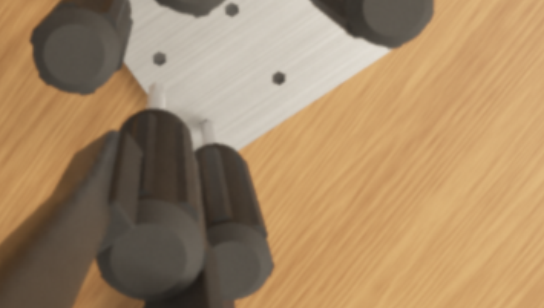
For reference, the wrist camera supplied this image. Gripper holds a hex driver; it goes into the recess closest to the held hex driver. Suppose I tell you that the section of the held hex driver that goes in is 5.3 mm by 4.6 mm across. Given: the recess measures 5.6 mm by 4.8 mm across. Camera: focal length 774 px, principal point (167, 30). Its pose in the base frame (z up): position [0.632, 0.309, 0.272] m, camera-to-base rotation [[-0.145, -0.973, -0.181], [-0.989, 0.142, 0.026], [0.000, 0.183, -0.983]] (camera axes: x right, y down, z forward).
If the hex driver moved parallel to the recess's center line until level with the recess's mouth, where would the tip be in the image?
(157, 66)
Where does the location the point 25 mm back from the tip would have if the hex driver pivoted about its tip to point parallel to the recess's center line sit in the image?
(155, 113)
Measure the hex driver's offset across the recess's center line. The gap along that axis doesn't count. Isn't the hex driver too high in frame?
No
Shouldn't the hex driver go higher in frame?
Yes
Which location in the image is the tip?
(156, 89)
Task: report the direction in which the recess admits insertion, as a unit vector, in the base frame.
[0.00, 0.00, -1.00]
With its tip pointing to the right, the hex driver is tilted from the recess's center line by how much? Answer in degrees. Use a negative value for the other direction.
0
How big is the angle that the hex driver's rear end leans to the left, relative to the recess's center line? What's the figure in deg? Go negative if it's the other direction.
0
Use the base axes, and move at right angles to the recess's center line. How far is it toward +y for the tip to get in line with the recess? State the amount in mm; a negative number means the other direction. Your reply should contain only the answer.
-1.0
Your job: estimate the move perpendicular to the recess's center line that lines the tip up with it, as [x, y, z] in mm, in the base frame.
[2.6, -1.0, 0.0]
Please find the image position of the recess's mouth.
(159, 58)
